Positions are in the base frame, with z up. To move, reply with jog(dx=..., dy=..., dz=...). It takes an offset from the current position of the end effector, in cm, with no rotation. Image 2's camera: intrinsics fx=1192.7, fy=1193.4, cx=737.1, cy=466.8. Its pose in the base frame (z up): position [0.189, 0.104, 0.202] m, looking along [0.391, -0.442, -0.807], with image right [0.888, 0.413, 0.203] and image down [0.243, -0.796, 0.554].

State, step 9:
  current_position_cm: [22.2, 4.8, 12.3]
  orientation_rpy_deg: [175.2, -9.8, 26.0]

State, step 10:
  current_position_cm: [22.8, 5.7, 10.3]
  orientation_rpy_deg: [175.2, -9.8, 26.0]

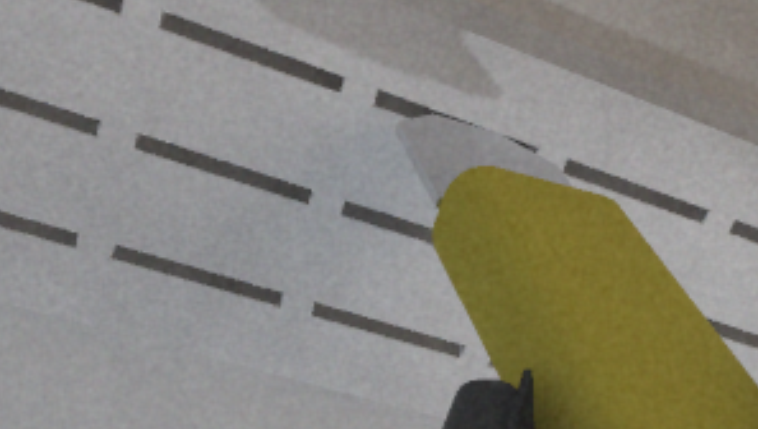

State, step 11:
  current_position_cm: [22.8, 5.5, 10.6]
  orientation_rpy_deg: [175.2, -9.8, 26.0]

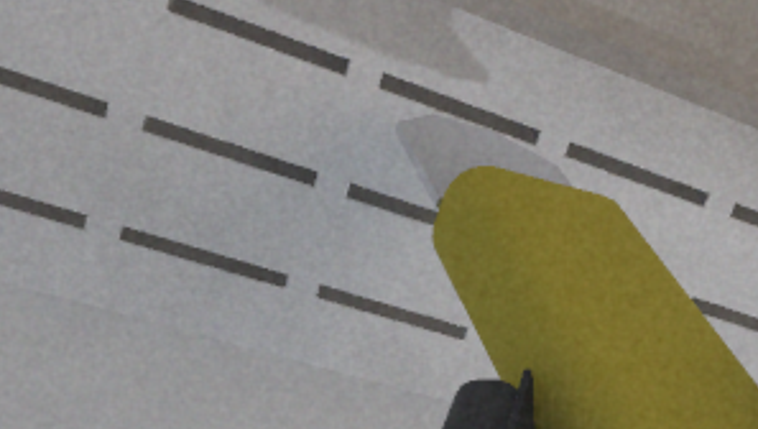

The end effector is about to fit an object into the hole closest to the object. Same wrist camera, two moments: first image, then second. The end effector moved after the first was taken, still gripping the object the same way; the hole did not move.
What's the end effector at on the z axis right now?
10.6 cm
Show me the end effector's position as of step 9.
[22.2, 4.8, 12.3]
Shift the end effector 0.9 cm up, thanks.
jog(dx=0.0, dy=0.0, dz=0.9)
